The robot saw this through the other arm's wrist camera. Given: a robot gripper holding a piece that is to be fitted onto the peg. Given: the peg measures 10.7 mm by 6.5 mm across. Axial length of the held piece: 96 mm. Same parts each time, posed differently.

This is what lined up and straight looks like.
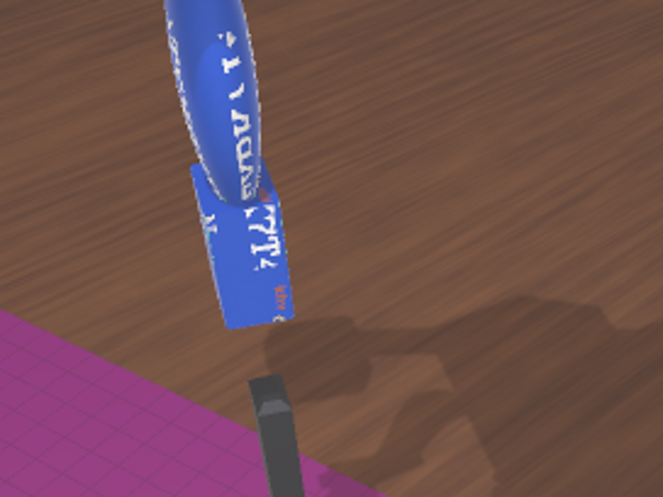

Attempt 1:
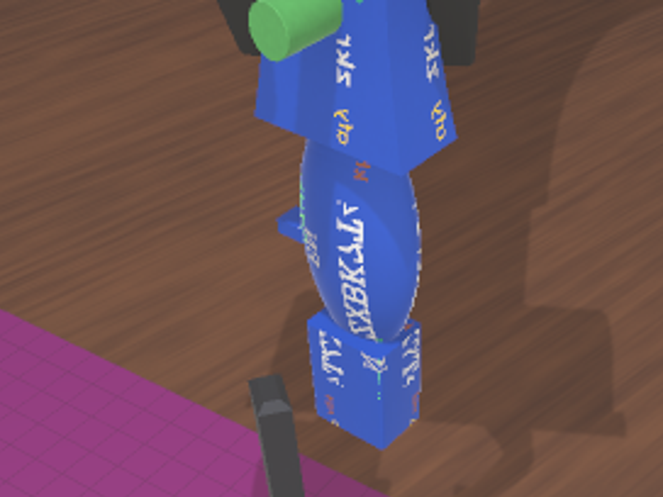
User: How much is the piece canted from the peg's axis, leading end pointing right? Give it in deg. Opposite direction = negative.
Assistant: 0
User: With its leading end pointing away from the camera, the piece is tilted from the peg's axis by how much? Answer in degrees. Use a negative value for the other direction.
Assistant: +2
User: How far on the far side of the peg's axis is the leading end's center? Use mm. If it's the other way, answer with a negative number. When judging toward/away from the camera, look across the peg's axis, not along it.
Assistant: -10.7
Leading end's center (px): (368, 415)

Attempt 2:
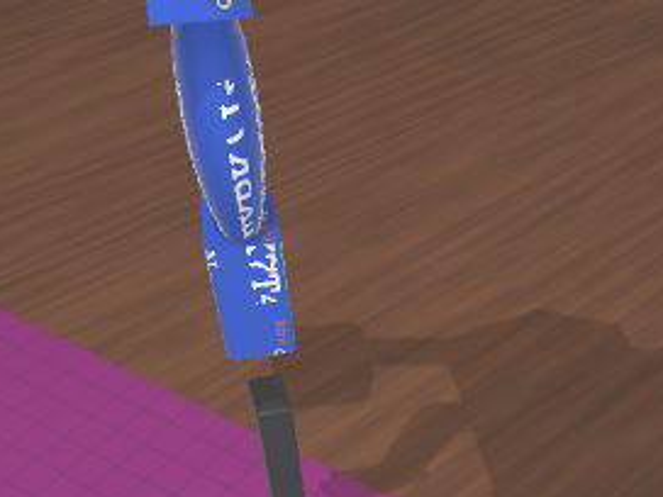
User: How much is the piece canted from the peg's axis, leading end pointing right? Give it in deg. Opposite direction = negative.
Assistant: 0
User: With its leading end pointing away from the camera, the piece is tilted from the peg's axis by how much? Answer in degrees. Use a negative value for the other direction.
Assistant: 0
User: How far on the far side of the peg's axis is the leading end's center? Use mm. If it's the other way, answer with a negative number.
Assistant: -2.3
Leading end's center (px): (258, 329)

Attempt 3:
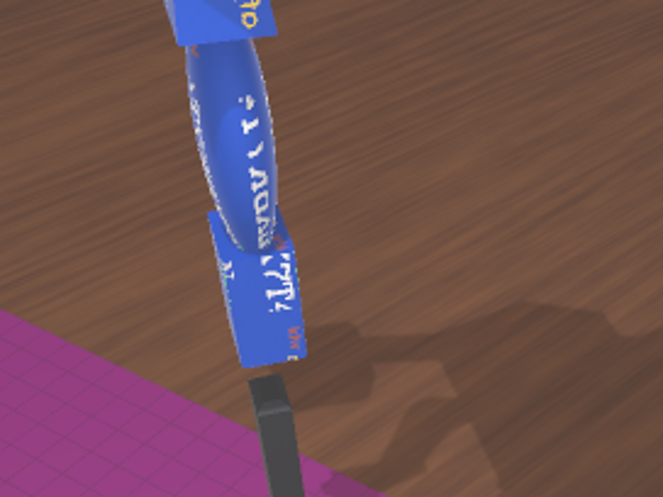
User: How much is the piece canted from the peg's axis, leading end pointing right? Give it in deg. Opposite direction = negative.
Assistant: 0
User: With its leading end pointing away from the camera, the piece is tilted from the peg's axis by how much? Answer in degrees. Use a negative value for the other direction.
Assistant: 0
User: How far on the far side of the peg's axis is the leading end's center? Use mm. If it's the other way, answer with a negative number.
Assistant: -1.1
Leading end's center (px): (267, 337)

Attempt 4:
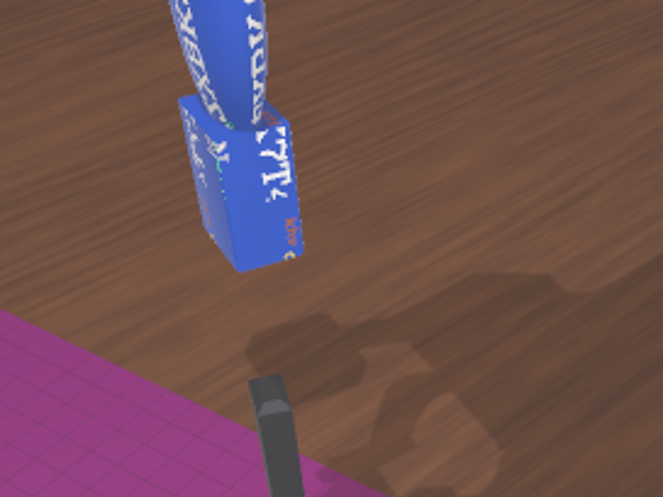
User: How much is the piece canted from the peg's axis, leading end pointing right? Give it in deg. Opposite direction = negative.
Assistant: 0
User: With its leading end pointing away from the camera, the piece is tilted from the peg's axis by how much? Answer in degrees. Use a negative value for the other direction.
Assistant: 0
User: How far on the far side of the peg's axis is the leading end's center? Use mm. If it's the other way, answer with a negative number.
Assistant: +0.2
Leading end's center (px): (253, 240)

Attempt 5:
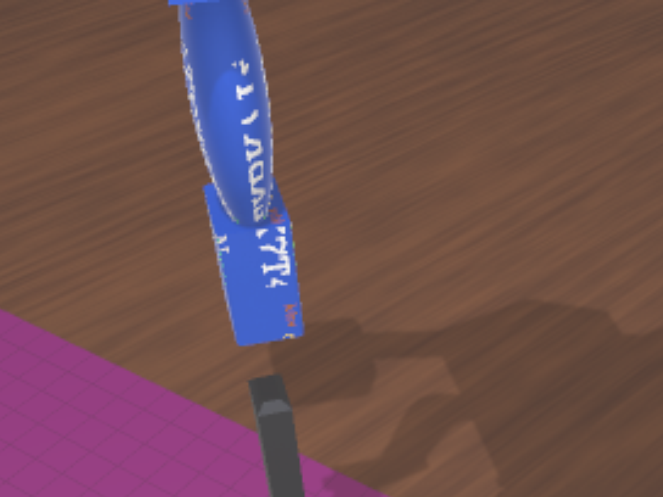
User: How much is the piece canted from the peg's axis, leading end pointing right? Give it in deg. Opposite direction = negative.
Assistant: 0
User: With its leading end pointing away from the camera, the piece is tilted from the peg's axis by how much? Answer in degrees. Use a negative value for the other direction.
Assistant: 0
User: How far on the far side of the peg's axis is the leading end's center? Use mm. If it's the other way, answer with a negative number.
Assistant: -0.5
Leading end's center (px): (263, 315)

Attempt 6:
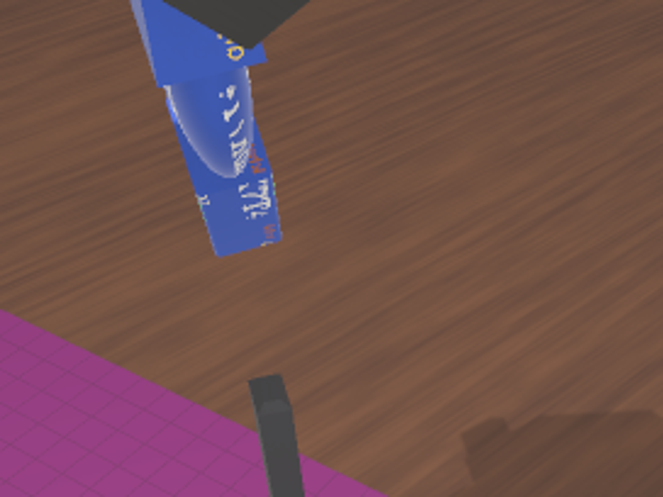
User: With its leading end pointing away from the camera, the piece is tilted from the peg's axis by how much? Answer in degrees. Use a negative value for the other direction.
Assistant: +34
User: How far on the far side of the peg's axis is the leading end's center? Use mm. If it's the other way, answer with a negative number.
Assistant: +10.1
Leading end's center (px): (236, 206)

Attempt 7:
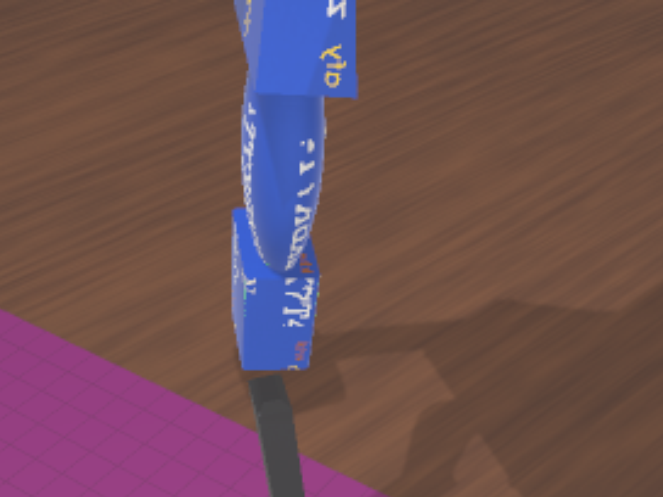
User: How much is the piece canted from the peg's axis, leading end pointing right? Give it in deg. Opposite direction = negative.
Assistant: -9
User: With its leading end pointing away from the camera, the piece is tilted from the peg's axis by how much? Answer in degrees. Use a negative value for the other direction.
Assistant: +10
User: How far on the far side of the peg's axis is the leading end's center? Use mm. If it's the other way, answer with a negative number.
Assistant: -2.5
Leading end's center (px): (269, 337)
